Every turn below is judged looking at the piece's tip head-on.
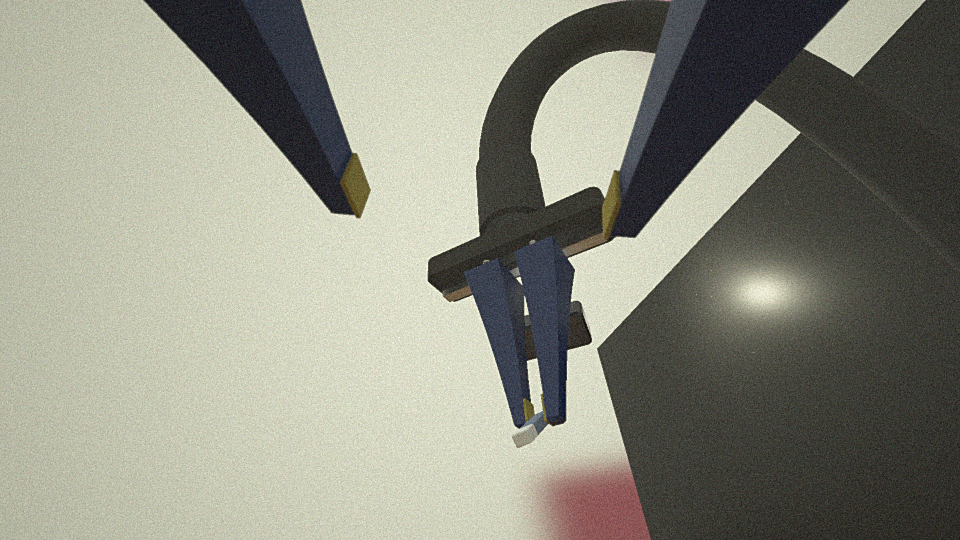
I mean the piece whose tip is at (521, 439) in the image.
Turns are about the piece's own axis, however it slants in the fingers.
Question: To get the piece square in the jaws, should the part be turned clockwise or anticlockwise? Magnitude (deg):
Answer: Clockwise, 8 degrees

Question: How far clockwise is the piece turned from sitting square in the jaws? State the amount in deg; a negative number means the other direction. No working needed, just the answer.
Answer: -8
